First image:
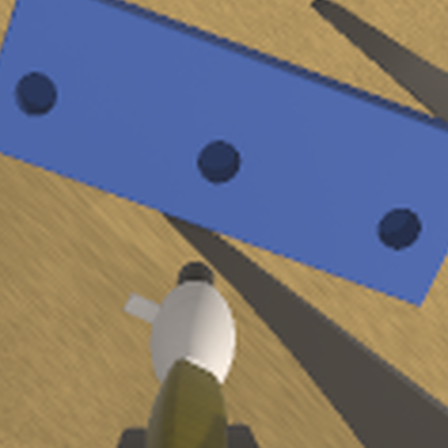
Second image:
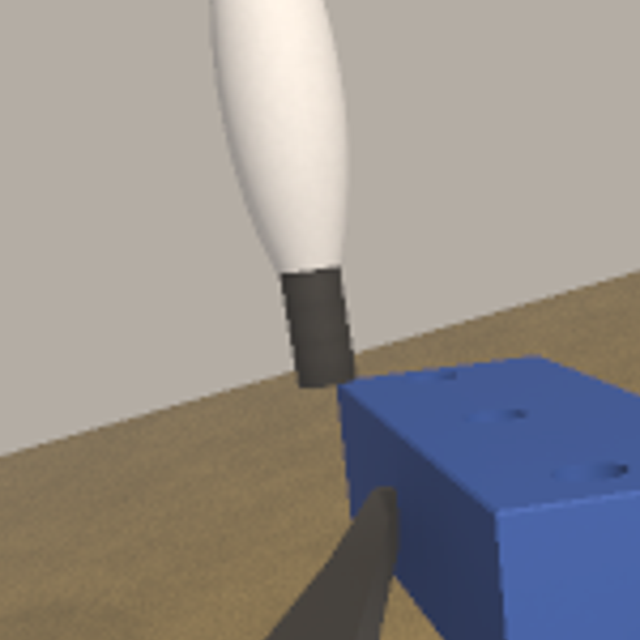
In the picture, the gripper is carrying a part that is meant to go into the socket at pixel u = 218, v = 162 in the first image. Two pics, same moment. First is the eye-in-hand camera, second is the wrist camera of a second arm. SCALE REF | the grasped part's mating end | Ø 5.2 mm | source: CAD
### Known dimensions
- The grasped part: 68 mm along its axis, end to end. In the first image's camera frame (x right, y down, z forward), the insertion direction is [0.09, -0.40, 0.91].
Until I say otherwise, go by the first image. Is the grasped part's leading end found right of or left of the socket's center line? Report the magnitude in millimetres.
Left, 2.5 mm

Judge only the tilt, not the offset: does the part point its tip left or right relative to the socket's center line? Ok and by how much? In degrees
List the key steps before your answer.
Tip at [196, 278]
50 mm back along its center line: [187, 420]
If it were straight, that would be at [207, 405]
The difference has a component of 19.2 px left
At about 9.47 px/mm, that's 19.2 / 9.47 = 2.0 mm
Its rear end leans asin(2.0 / 50) = 2° that way, so its tip points right
So: Right, 2°

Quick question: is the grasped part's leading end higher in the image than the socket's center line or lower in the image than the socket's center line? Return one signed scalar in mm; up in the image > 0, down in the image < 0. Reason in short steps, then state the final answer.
Tip at [196, 278], socket at [218, 162]
Gap along the axis ≈ 5.3 mm
Pushed straight in, it lands at [195, 268]
Its miss has a component of 106.9 px down in the image
Scale that way ≈ 7.02 px/mm
Offset = 106.9 / 7.02 = 15.2 mm
So: -15.2

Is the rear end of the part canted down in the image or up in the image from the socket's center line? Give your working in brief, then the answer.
Tip at [196, 278]
50 mm back along its center line: [187, 420]
If it were straight, that would be at [207, 405]
The difference has a component of 15.1 px down in the image
At about 8.79 px/mm, that's 15.1 / 8.79 = 1.7 mm
Its rear end leans asin(1.7 / 50) = 2° that way, so its tip points up in the image
So: Down
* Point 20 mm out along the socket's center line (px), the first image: [225, 192]
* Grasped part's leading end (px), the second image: [327, 383]
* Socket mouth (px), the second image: [494, 416]
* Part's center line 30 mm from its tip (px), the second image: [269, 24]
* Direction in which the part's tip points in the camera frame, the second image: [0.15, 0.96, 0.22]
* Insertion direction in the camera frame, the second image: [0.09, 0.97, 0.24]
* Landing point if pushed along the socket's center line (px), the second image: [334, 443]
